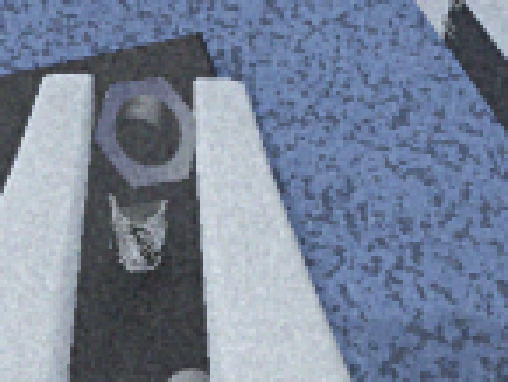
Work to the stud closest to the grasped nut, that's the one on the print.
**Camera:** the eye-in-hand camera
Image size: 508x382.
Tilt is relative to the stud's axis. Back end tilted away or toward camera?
toward

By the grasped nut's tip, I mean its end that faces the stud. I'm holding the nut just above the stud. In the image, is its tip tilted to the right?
No

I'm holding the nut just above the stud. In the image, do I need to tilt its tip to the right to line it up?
Yes
